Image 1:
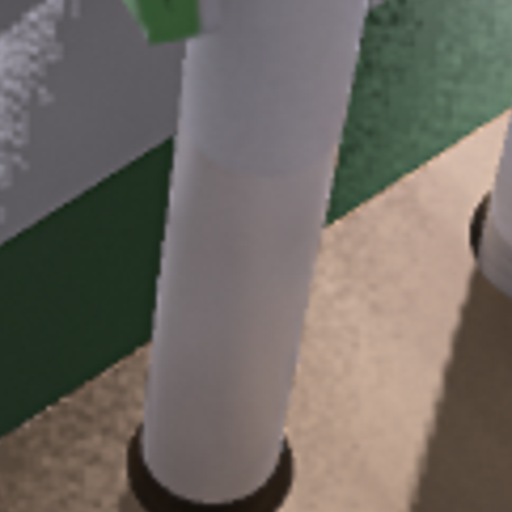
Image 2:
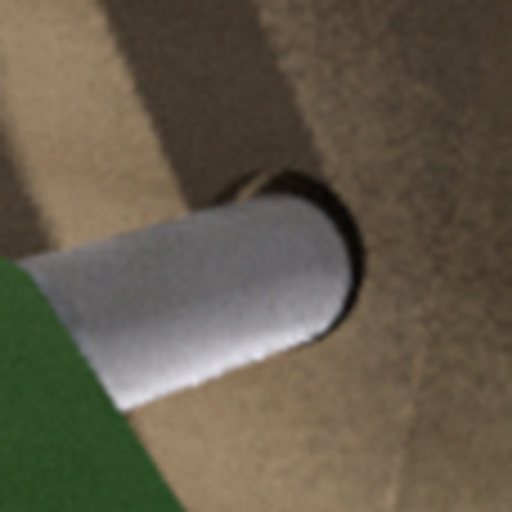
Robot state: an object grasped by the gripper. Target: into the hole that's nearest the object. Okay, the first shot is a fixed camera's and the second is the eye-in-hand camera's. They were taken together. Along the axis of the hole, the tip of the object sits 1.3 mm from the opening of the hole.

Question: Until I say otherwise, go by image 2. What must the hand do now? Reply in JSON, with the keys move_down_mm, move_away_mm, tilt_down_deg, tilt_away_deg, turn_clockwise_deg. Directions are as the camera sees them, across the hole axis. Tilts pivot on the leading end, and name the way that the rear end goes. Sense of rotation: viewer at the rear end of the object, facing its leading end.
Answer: {"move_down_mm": -0.7, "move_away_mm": 0.4, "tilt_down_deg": 0, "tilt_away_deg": 0, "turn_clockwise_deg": 0}
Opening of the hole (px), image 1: (210, 465)
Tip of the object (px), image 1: (209, 447)
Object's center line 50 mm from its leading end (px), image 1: (270, 57)
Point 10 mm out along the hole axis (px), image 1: (219, 398)
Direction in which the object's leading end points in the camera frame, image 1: [0.02, 0.45, 0.89]
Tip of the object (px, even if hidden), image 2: (281, 268)
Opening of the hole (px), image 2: (279, 258)
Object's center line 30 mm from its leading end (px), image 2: (108, 325)
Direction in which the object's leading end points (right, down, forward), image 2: [0.43, -0.13, 0.89]
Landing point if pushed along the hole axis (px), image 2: (288, 266)
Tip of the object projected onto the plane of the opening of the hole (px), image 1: (208, 456)
